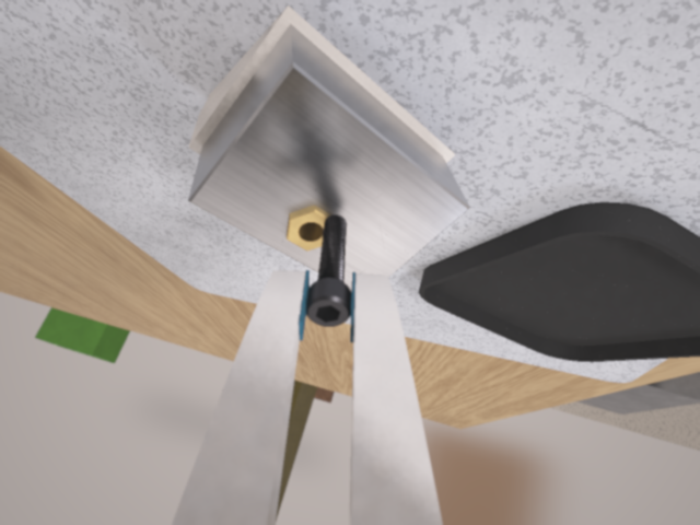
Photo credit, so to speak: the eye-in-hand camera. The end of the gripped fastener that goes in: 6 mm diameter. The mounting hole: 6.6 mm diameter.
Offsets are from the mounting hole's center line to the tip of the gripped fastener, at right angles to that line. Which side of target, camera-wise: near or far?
Near.

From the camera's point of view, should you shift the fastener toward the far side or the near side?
The far side

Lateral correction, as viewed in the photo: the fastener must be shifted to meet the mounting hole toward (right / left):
Left

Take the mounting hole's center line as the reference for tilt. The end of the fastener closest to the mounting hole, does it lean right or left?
It leans right.
